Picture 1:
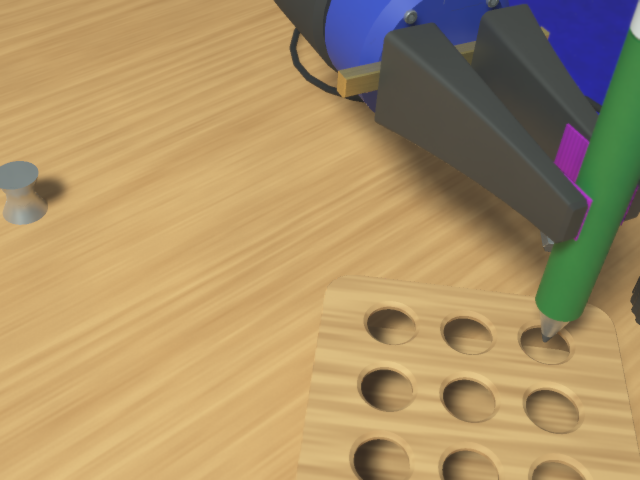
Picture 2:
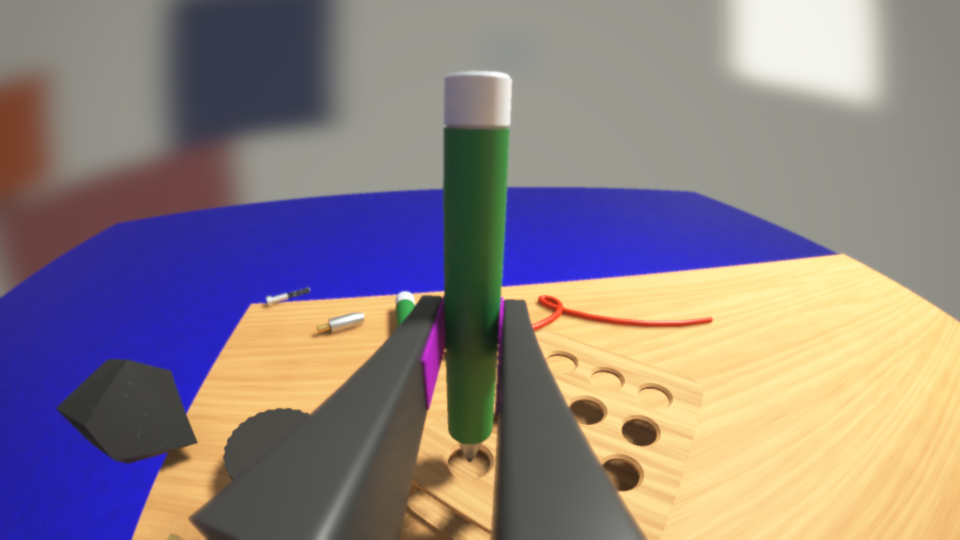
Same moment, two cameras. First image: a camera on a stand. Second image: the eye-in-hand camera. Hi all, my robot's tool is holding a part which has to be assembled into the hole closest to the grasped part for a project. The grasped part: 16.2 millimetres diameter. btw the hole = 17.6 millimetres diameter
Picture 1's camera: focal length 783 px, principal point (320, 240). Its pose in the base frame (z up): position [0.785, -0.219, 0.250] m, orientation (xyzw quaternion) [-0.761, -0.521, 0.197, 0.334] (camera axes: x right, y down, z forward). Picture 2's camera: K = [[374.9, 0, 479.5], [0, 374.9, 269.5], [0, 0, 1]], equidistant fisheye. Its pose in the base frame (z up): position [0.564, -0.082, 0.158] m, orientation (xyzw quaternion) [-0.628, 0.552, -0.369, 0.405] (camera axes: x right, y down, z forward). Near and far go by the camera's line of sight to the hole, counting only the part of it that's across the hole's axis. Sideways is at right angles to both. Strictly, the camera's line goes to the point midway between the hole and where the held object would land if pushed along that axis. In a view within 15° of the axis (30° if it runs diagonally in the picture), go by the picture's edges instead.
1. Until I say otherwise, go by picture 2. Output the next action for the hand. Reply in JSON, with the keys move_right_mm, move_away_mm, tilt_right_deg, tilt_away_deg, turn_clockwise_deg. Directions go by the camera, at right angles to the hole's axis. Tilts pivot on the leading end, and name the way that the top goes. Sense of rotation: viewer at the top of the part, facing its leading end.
{"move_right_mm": -0.3, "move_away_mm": 0.5, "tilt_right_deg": -1, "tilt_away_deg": 0, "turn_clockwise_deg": 0}
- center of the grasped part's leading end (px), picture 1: (544, 340)
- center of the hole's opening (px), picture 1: (546, 341)
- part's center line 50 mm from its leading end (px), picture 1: (583, 241)
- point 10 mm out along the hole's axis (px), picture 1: (553, 323)
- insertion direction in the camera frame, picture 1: [-0.05, 0.71, 0.70]
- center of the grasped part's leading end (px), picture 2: (469, 461)
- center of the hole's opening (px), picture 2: (468, 460)
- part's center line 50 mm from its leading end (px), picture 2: (471, 366)
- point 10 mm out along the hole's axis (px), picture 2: (468, 445)
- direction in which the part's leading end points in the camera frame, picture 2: [-0.03, 0.92, 0.40]
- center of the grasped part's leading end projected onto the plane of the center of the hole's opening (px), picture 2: (469, 461)
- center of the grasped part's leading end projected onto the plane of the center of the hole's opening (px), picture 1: (544, 341)
